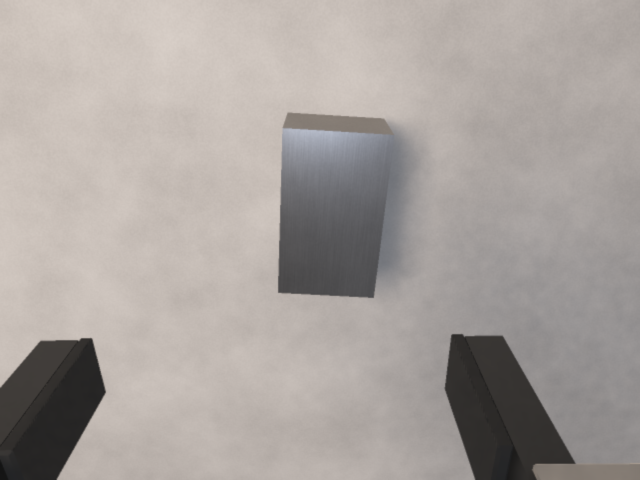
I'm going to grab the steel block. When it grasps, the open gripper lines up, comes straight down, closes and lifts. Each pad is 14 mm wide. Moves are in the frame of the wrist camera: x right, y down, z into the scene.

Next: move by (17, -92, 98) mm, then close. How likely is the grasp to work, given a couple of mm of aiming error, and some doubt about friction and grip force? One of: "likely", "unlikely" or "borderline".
unlikely

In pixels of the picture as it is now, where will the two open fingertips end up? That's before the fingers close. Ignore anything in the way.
(253, 73) and (425, 71)

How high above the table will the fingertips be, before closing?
15 mm
